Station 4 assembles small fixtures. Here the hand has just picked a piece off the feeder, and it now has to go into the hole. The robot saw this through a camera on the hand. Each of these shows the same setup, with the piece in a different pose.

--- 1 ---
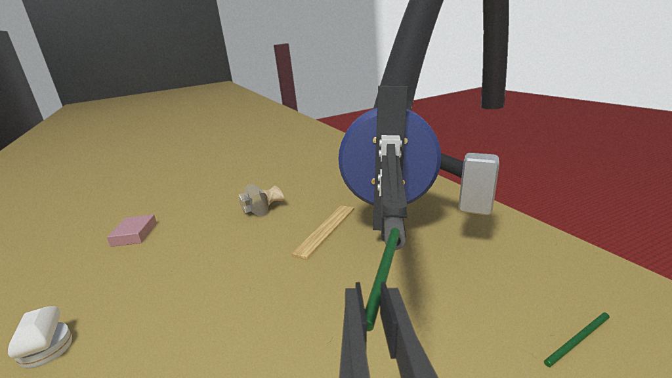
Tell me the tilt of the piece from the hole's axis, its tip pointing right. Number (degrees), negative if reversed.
10

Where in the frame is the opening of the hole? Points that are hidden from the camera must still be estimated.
(395, 241)

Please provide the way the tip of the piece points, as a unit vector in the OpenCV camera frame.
[0.28, -0.37, 0.89]

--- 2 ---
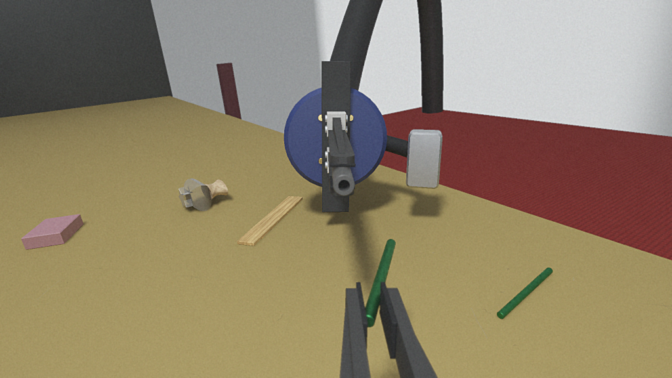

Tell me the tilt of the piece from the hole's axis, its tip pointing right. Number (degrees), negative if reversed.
15

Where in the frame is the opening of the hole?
(344, 185)

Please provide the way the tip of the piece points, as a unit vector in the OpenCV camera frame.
[0.25, -0.25, 0.93]

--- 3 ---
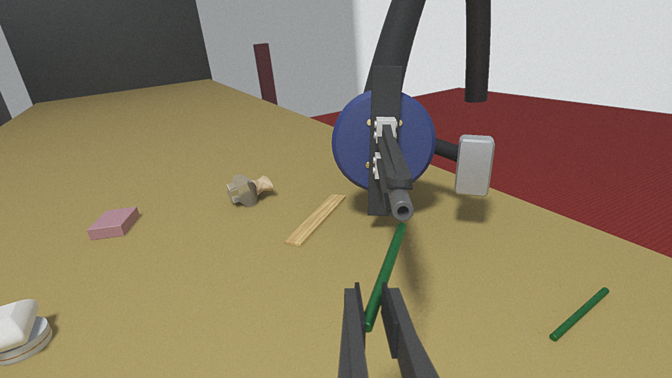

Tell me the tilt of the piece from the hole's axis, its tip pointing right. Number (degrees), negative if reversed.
17

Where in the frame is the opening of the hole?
(403, 211)

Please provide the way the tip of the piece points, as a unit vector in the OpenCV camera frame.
[0.33, -0.42, 0.84]

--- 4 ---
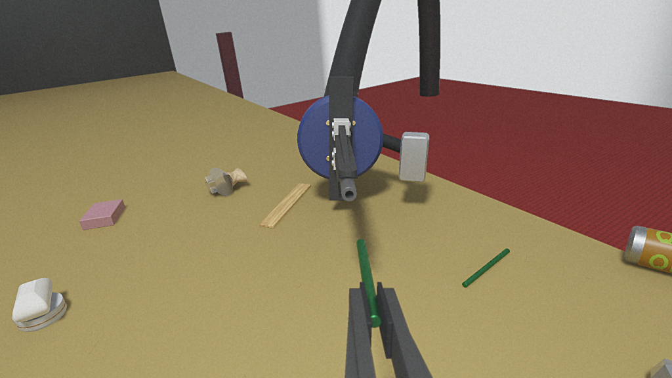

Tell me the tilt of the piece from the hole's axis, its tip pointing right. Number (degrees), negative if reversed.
0

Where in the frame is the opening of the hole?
(349, 194)

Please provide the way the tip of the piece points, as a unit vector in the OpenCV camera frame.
[0.00, -0.25, 0.97]

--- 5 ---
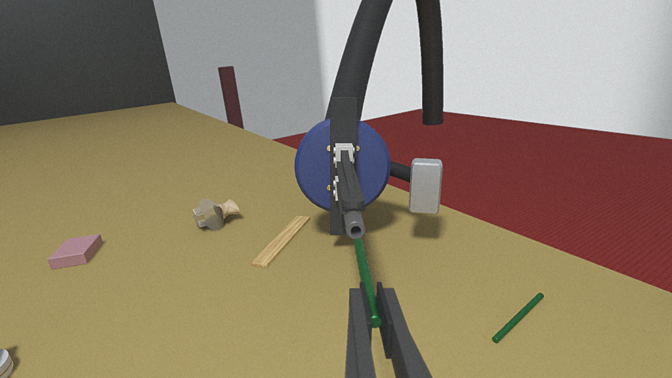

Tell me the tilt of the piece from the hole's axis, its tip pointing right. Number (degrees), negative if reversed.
0

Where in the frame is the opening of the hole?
(355, 230)

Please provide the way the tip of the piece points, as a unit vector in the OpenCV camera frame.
[-0.03, -0.26, 0.97]
